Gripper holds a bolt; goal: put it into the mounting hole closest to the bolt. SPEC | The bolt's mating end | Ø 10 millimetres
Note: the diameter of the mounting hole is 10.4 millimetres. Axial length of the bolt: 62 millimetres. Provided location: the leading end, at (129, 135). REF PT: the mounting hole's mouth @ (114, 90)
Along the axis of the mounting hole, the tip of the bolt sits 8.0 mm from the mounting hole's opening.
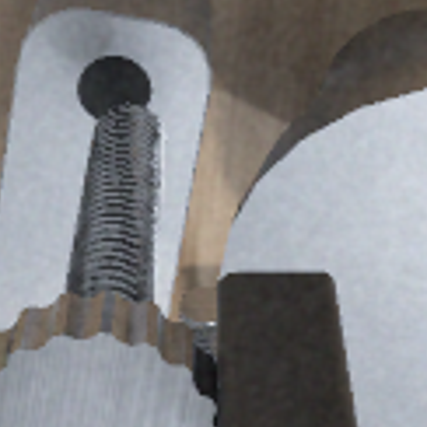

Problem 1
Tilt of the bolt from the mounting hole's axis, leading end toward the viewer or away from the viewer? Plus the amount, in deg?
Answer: 0.2 degrees toward
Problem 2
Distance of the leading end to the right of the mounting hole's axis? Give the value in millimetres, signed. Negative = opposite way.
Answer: +2.9
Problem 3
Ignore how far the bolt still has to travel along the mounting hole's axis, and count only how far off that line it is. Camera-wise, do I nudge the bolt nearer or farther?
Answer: nearer
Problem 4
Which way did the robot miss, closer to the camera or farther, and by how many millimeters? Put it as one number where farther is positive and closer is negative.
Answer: +2.6 mm
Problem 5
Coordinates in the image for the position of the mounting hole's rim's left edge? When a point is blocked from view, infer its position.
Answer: (77, 84)
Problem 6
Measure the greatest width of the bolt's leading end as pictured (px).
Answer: 71
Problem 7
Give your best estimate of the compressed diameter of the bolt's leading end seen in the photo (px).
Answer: 65
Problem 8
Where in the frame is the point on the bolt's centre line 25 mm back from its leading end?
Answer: (117, 232)
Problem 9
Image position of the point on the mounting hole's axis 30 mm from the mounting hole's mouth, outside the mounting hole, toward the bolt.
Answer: (96, 195)
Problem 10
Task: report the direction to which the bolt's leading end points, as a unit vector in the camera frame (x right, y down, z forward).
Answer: [-0.01, -0.26, 0.97]
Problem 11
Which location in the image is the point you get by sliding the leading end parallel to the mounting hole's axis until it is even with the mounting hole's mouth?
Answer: (132, 110)
